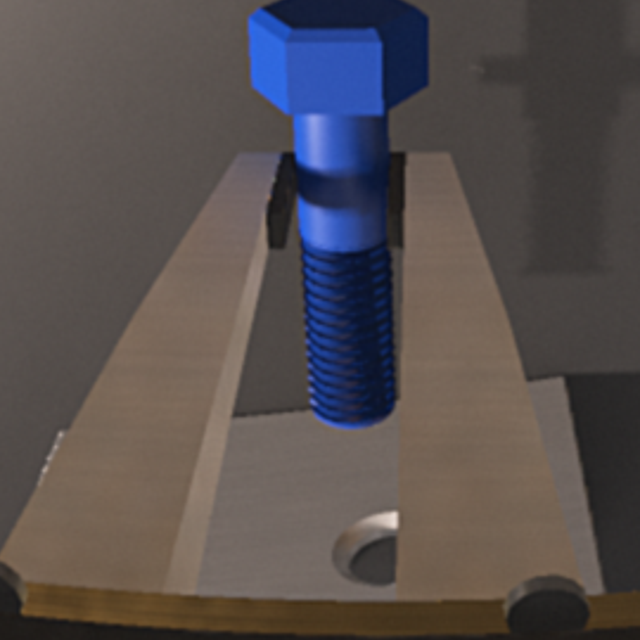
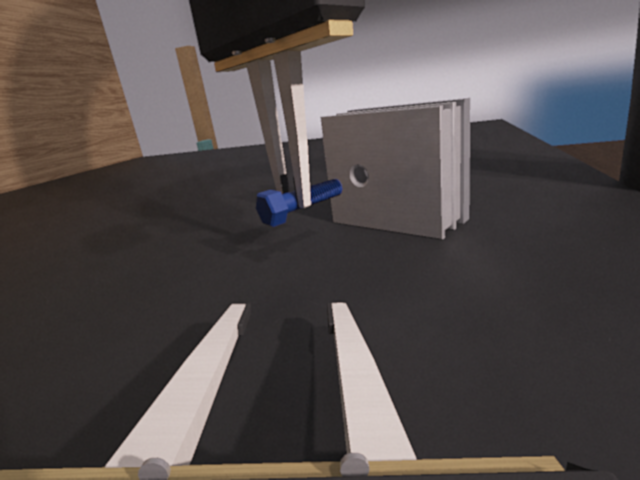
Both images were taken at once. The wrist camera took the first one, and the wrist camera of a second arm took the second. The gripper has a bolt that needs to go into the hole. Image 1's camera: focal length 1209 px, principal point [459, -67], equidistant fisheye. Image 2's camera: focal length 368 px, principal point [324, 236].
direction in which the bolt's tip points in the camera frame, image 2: [0.75, -0.31, 0.58]
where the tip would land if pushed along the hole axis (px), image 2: [359, 177]
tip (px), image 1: [353, 405]
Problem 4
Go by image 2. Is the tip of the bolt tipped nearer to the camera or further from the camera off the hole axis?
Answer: nearer
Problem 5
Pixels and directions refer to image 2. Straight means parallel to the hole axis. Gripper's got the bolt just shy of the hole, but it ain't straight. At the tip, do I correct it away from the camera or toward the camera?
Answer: Away
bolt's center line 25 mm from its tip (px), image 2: [307, 196]
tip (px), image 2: [336, 187]
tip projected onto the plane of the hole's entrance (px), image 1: [387, 542]
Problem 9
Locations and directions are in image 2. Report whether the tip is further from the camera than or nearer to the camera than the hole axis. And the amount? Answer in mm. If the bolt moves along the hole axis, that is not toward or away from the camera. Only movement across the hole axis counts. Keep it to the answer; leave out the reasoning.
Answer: 0.5 mm further
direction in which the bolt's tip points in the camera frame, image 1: [0.00, 0.97, 0.24]
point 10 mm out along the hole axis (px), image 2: [350, 179]
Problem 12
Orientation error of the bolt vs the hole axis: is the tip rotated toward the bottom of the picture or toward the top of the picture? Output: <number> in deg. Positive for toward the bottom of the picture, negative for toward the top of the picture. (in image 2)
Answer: 3.5
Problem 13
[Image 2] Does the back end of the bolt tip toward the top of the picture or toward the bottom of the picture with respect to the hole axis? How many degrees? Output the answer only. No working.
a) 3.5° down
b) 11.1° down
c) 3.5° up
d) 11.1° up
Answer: c
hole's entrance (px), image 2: [359, 175]
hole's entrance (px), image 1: [387, 548]
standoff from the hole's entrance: 25.9 mm
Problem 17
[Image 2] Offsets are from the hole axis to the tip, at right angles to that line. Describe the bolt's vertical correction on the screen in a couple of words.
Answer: Move it up
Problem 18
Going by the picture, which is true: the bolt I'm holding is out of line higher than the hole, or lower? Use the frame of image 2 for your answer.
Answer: lower
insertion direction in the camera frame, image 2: [0.65, -0.35, 0.68]
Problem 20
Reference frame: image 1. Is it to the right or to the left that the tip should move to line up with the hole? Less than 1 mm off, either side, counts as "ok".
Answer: ok
